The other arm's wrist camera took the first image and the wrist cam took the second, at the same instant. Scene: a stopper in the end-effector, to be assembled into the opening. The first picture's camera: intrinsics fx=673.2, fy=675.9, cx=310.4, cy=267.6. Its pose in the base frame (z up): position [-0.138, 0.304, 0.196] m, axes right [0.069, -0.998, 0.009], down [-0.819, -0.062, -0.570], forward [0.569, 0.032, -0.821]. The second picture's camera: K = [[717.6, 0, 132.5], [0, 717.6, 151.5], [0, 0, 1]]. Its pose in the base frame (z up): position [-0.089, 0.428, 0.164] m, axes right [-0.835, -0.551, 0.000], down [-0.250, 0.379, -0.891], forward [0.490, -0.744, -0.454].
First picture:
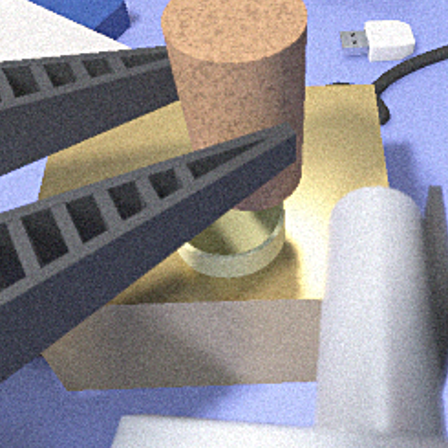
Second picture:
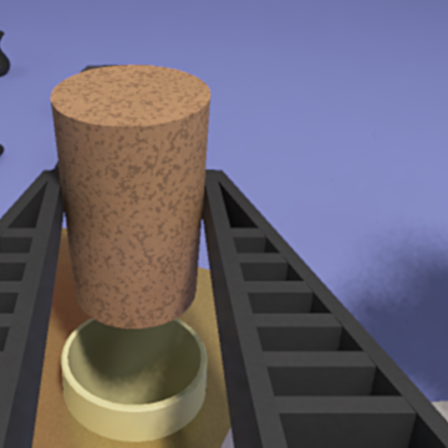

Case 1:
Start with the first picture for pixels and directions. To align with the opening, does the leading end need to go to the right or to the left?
left

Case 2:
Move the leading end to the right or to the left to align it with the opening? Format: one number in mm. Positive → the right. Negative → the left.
-7

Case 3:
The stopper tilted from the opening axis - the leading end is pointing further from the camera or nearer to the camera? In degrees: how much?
1.2° nearer

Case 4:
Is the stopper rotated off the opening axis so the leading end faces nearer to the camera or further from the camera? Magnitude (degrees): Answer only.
1.2° nearer

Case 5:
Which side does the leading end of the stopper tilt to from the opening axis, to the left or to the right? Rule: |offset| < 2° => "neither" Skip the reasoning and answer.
neither

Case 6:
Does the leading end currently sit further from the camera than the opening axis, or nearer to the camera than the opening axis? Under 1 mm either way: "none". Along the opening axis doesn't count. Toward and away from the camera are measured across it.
further
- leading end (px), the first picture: (251, 172)
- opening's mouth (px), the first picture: (227, 211)
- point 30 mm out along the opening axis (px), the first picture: (215, 127)
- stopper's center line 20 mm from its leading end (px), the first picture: (244, 111)
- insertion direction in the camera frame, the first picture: [-0.01, 0.57, 0.82]
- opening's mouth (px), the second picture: (134, 354)
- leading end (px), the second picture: (135, 287)
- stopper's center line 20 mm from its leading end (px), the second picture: (133, 206)
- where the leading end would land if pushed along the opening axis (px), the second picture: (135, 329)
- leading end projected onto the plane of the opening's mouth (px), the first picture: (254, 201)

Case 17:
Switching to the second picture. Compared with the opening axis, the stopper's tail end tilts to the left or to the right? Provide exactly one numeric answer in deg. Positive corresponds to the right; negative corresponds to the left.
-1.3
